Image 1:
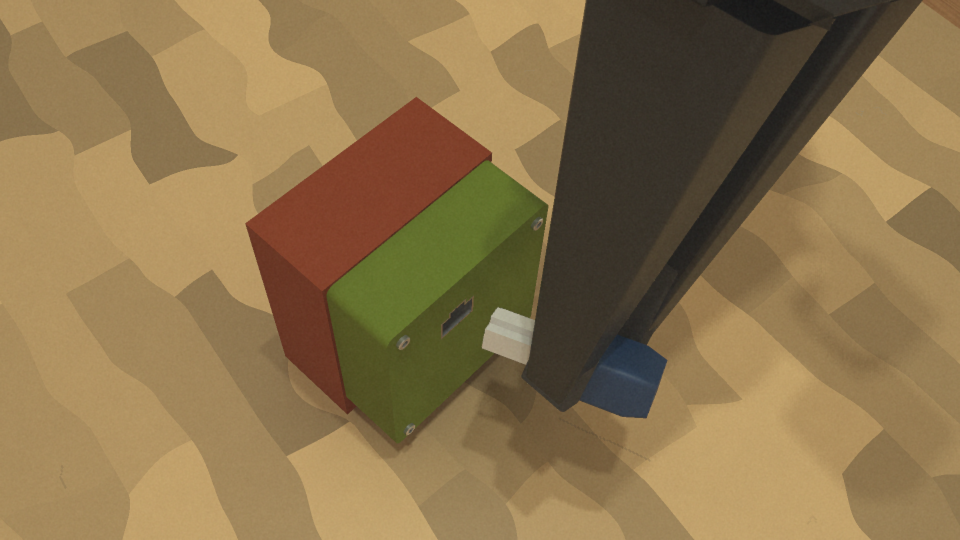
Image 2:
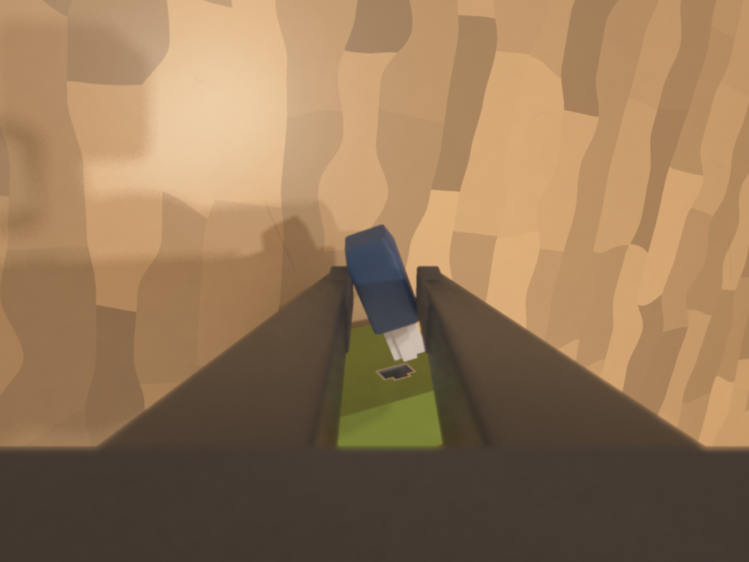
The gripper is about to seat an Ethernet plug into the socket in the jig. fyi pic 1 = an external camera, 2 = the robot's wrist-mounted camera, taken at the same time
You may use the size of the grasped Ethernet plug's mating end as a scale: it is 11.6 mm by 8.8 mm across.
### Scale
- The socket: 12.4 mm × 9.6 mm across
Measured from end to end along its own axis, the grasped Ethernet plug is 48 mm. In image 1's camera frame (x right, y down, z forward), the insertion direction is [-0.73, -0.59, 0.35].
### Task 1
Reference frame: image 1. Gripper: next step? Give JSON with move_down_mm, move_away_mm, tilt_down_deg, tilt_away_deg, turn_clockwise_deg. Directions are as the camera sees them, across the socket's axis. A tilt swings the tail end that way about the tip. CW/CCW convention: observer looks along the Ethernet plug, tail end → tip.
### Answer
{"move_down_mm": 3.9, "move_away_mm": 10.7, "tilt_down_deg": 19, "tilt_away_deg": -5, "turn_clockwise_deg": -24}
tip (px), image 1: x=490, y=327
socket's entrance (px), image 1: x=457, y=317
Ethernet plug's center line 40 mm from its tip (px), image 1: x=628, y=378
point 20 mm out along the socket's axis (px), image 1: x=507, y=359
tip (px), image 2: x=409, y=350
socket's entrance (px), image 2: x=395, y=371
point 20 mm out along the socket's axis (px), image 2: x=393, y=324
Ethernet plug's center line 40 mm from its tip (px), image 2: x=372, y=258
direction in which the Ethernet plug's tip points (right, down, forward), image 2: [0.33, 0.83, 0.45]
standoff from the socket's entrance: 0.013 m
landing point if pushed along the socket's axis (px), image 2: x=410, y=383
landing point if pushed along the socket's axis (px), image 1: x=456, y=298
